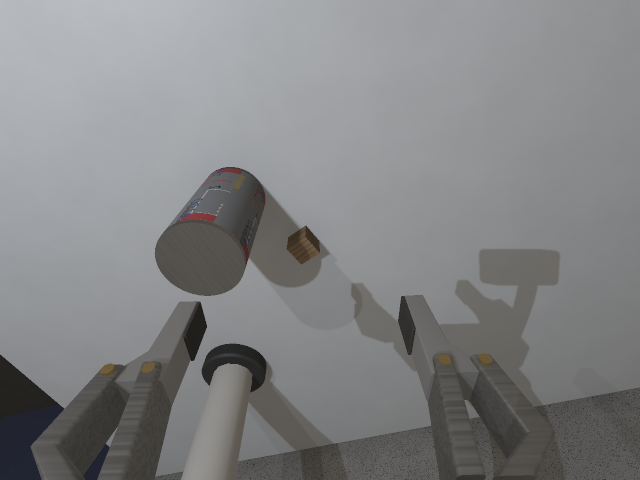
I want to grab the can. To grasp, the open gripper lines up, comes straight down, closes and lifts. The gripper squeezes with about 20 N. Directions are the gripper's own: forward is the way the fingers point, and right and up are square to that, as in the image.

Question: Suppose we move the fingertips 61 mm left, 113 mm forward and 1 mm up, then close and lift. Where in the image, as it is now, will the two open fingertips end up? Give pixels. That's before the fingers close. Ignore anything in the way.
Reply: [167, 214] and [289, 210]

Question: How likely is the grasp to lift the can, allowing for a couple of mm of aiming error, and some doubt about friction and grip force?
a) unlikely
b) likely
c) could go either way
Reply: a
